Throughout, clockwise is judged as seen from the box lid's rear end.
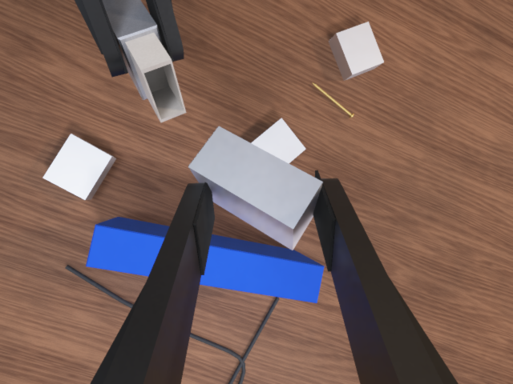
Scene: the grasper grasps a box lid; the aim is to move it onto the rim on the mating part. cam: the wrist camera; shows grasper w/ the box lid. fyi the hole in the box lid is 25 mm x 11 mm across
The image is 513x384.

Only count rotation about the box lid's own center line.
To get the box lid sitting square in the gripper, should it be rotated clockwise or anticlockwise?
clockwise
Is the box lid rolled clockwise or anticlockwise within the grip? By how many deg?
anticlockwise, 6°
